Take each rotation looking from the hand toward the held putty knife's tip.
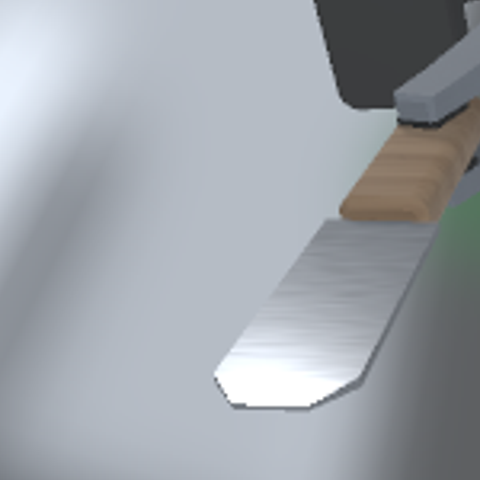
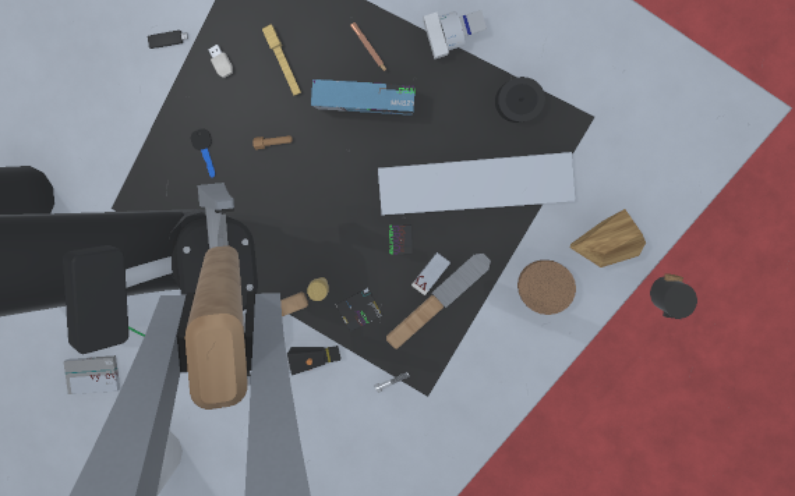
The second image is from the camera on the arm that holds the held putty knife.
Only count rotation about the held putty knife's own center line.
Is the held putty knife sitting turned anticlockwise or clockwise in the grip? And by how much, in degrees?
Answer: 4° anticlockwise
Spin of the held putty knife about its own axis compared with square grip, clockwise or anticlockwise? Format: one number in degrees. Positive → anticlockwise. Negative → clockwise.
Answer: 4
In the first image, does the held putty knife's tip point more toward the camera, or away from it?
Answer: Toward
